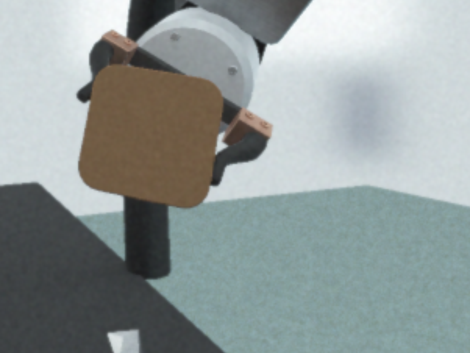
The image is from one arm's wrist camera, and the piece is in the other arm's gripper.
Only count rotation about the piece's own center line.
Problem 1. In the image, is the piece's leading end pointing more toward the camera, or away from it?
toward
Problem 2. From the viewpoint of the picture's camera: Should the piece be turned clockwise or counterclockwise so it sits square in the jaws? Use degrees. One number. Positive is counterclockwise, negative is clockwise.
-23
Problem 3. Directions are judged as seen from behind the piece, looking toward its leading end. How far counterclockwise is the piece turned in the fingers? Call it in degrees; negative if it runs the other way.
-23
